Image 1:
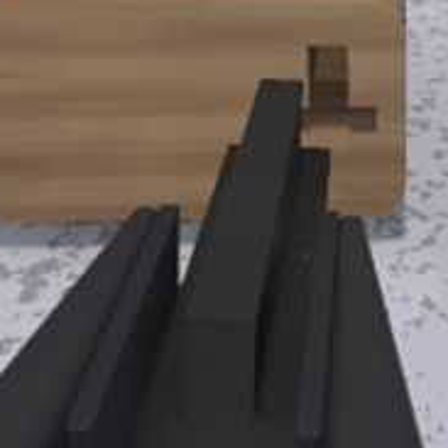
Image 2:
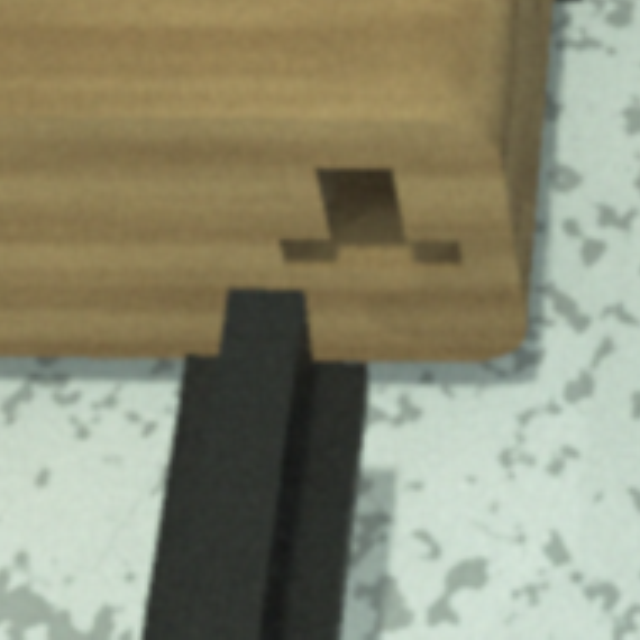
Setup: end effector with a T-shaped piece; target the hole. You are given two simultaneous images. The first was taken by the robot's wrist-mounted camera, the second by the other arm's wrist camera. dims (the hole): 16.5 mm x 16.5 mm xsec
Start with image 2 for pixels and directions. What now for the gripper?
Turn the T-shaped piece 4 degrees anticlockwise, as seen from its back end. Move the T-shaped piece 6.7 mm to the right and 2.1 mm nearer to the camera. Then push it straight in.
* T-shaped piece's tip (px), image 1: x=280, y=126
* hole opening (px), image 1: x=328, y=90
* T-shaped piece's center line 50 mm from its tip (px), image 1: x=228, y=351
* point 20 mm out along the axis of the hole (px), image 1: x=321, y=146
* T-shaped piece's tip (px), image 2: x=273, y=338
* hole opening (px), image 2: x=364, y=220
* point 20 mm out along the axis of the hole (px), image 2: x=340, y=416
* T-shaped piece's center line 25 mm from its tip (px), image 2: x=237, y=599
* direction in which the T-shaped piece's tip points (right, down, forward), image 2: [0.05, -0.74, 0.67]
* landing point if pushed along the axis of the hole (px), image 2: x=289, y=224
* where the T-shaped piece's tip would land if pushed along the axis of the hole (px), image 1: x=288, y=94
